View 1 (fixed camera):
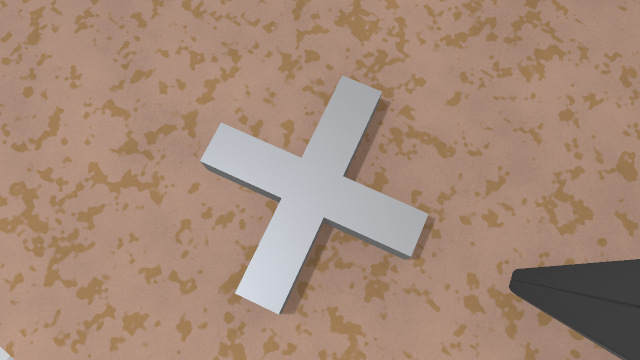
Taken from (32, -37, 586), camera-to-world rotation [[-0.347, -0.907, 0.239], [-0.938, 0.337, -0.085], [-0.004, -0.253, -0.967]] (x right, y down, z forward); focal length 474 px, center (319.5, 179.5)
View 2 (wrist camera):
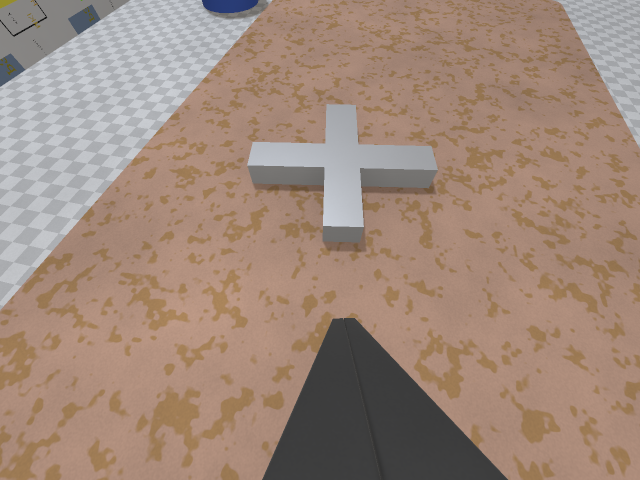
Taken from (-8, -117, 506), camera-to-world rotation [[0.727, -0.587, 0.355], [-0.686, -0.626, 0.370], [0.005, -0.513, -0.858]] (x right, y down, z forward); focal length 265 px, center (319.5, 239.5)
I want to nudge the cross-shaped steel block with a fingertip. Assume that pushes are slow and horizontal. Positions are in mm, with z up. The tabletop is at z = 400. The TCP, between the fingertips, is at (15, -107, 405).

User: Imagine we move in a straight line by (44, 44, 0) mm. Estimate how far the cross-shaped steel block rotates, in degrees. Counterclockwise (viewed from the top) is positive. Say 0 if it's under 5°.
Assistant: 0
